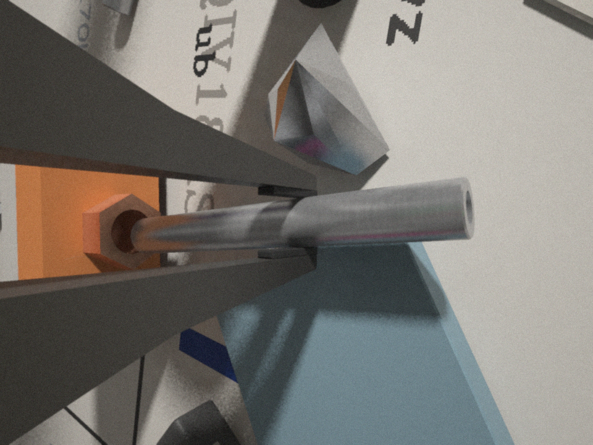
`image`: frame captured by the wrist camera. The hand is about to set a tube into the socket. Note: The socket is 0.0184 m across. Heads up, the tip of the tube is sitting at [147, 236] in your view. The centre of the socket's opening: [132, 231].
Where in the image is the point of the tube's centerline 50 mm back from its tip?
[239, 228]
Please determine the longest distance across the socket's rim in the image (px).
44 px
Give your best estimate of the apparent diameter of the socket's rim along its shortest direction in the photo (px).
41 px
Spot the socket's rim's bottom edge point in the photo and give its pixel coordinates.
[131, 253]
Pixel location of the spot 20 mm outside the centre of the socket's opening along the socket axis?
[163, 232]
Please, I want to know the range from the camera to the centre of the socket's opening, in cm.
16.8 cm
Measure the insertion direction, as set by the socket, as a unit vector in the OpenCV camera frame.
[-0.83, 0.00, 0.55]
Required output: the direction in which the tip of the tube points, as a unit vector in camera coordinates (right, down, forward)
[-0.83, 0.07, 0.55]
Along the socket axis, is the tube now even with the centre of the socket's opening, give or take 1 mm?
No
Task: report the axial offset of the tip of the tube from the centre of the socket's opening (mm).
7.9 mm
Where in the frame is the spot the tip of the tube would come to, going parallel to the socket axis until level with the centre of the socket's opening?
[135, 235]
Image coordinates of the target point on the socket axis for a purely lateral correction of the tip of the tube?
[144, 231]
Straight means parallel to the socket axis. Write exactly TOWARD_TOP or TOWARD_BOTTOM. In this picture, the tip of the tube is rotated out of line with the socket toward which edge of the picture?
TOWARD_BOTTOM
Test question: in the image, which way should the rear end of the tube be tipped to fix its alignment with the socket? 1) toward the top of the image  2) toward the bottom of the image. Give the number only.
2
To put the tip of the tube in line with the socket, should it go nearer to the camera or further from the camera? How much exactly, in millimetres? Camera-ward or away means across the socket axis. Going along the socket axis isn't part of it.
Nearer, 1.4 mm
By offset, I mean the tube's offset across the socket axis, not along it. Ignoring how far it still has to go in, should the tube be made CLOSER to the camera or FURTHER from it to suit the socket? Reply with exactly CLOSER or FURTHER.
CLOSER
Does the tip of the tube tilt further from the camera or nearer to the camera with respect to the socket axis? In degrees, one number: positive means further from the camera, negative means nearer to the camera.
0.3
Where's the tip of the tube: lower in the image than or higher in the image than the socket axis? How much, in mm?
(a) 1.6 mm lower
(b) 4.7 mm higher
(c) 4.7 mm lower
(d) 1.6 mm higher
a
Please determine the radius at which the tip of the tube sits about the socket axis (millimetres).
2.1 mm
